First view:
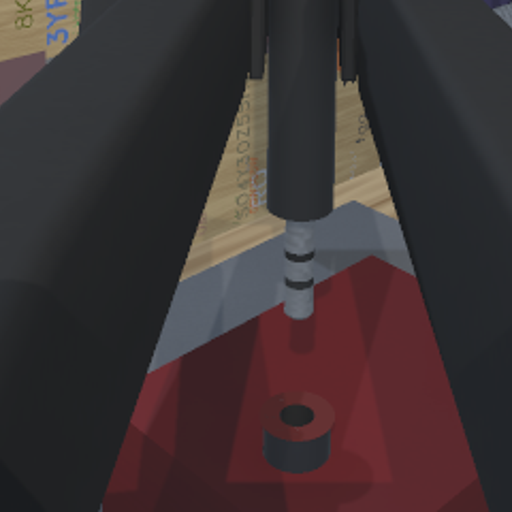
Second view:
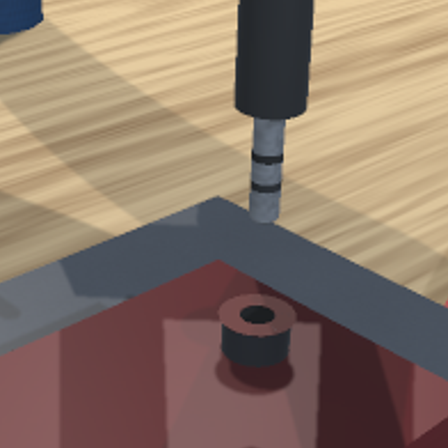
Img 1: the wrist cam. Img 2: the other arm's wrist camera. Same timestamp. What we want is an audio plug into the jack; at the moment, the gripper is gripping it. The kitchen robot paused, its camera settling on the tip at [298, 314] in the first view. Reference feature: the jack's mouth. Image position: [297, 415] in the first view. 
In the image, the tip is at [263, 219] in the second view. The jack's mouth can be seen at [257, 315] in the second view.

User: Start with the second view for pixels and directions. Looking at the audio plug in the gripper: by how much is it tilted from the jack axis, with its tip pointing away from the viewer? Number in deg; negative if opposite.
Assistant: 1
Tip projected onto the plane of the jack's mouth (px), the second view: [257, 317]
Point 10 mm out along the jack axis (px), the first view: [298, 341]
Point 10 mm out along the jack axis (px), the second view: [262, 241]
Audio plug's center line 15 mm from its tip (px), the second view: [270, 96]
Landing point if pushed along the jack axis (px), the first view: [297, 412]
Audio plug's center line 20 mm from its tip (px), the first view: [301, 158]
